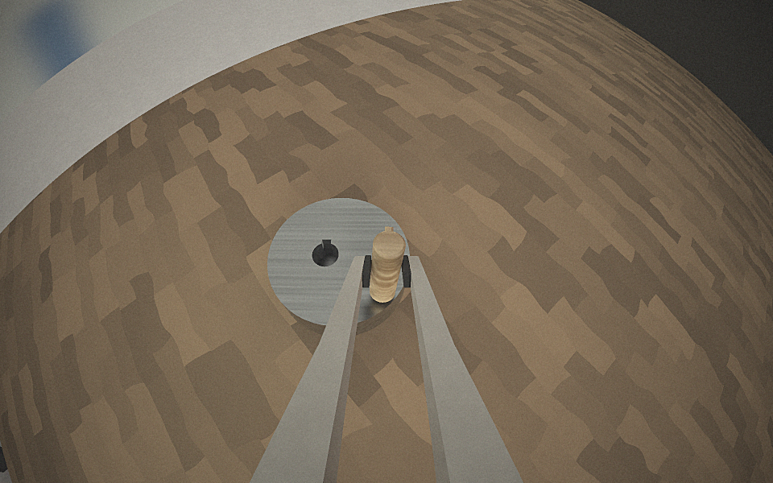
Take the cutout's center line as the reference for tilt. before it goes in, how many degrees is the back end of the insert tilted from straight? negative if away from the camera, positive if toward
-4°

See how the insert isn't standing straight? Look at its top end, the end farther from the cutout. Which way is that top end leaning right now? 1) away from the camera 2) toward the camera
1

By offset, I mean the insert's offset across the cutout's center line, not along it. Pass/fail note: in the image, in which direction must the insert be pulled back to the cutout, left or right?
Left

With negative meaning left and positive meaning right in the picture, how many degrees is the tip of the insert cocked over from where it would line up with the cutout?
-3°

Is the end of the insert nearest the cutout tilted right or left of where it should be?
left

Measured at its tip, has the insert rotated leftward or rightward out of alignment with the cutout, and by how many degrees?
Leftward, 3°

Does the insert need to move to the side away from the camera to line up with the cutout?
Yes

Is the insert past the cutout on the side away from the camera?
No
